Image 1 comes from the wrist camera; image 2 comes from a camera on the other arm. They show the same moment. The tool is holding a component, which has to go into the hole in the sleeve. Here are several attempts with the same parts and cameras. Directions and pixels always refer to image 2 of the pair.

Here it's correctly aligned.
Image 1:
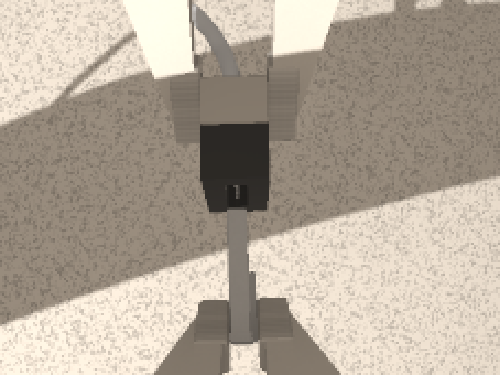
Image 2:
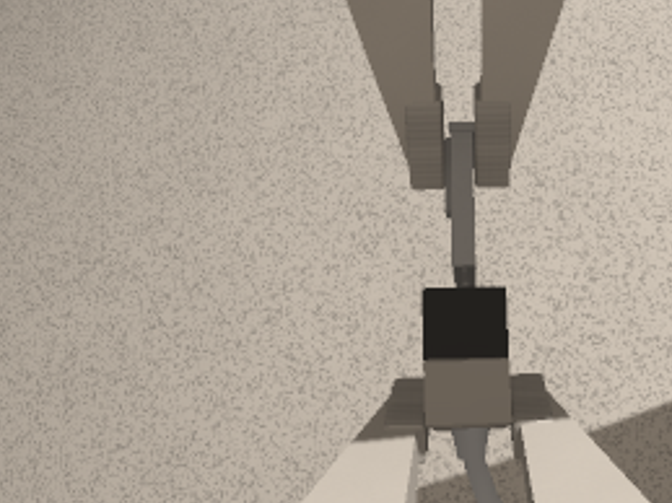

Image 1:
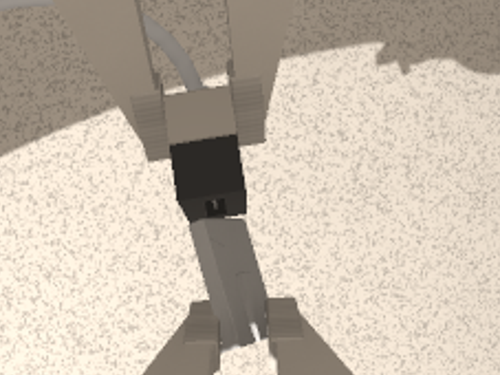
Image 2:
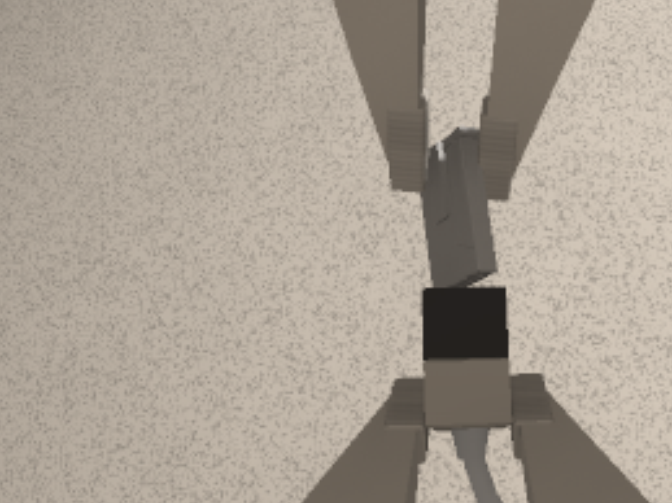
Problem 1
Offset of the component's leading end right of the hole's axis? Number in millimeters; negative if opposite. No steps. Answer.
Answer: -0.2

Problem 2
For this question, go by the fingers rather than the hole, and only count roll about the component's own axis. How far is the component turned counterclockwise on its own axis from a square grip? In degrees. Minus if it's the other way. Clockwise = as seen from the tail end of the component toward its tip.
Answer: 31

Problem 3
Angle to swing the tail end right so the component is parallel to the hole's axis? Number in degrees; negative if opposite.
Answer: 7

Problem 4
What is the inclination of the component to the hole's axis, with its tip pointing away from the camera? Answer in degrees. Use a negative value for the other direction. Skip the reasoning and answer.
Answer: 0

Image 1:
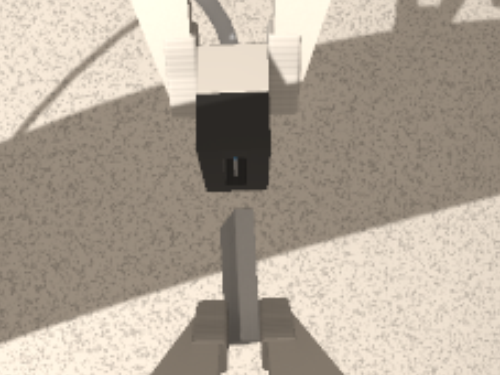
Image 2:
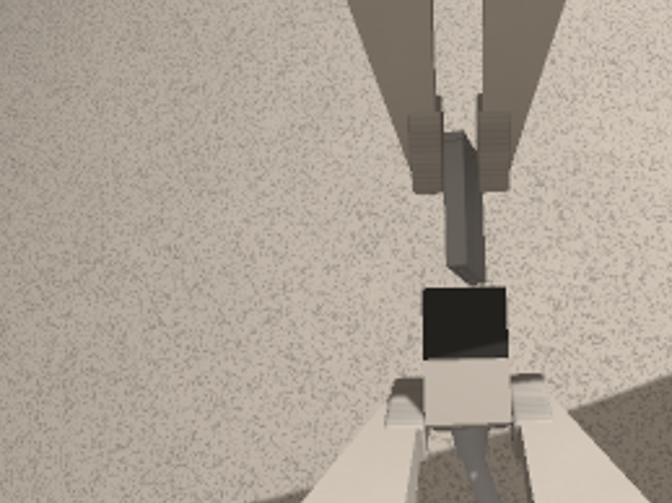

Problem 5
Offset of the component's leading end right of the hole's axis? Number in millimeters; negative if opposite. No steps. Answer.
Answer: 0.5

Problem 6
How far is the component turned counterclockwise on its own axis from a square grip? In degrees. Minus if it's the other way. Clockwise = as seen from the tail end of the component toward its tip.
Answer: -13

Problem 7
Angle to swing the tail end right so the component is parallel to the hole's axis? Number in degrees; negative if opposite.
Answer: 1

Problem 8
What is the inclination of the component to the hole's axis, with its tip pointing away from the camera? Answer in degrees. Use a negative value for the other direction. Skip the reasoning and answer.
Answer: 0

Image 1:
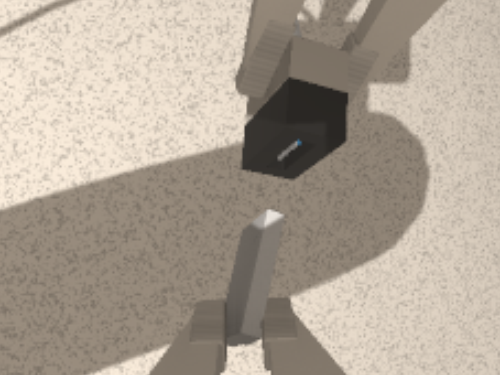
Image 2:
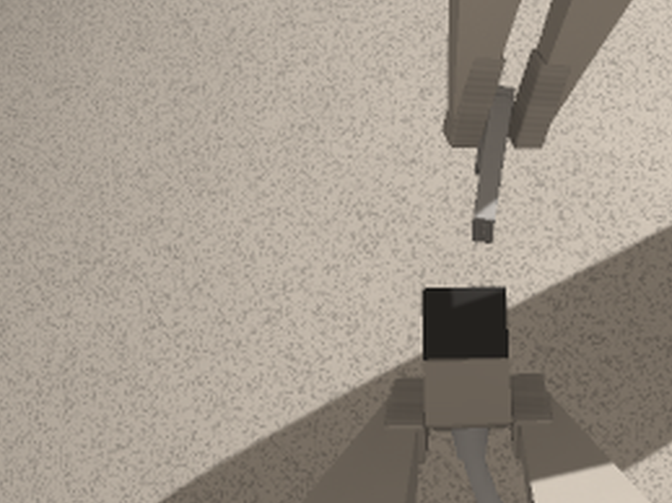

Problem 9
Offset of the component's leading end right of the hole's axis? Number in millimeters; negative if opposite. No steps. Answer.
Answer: 4.0

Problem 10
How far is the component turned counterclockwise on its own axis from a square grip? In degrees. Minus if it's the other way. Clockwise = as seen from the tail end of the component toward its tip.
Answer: -20

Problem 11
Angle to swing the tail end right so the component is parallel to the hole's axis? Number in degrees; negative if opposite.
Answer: -9

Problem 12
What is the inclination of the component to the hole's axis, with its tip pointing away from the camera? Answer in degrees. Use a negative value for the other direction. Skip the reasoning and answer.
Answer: 1

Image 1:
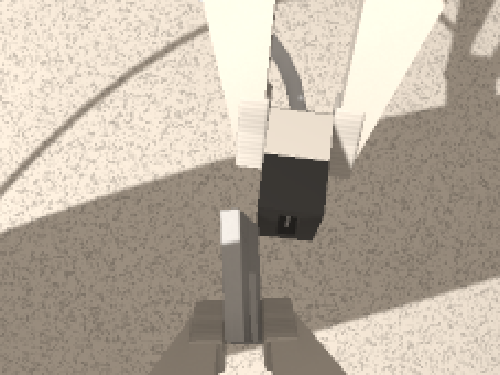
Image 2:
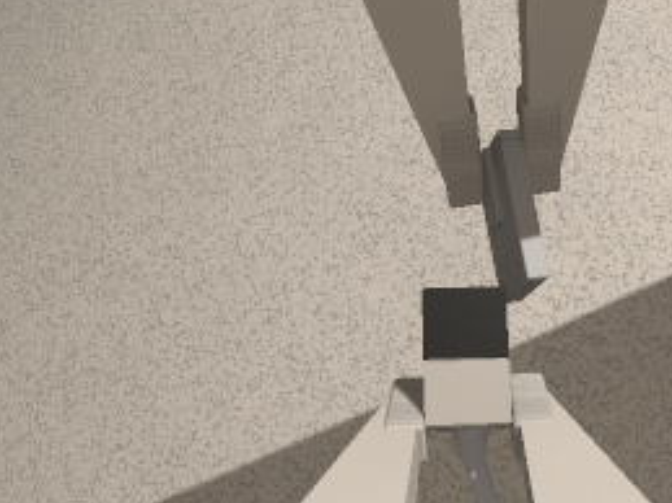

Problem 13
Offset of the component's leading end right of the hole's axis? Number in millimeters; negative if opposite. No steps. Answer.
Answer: 11.7

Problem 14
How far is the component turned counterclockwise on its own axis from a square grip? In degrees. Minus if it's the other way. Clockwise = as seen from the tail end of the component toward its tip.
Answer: 13

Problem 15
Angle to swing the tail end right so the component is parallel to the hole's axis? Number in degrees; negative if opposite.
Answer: 9
